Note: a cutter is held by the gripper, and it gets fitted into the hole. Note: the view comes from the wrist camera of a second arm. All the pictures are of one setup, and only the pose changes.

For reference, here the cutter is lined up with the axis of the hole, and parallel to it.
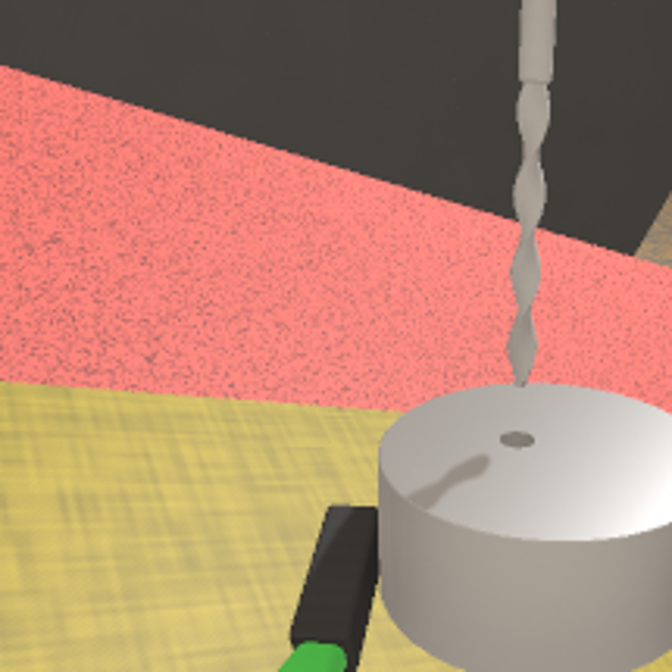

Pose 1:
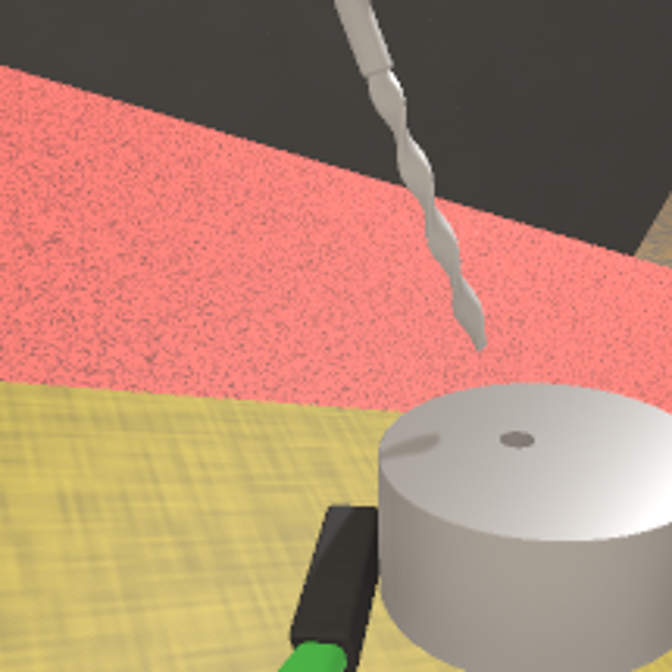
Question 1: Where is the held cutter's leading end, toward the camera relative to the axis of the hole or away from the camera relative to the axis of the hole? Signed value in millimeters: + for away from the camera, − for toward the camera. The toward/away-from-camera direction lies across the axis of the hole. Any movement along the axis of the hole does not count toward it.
6.8

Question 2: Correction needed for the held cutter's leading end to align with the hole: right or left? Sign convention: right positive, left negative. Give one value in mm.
5.1

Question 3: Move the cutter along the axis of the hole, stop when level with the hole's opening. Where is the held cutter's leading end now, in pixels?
x=478, y=415

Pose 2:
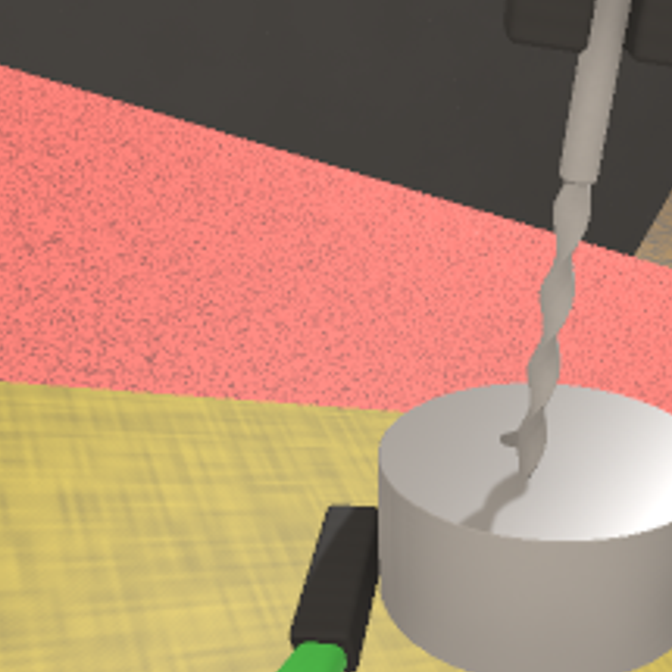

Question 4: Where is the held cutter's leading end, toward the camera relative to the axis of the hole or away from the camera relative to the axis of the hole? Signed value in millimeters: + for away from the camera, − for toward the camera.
-9.0

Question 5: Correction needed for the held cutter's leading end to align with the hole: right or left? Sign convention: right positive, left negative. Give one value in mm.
-1.1

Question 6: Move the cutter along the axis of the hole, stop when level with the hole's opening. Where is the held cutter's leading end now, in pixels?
x=524, y=474
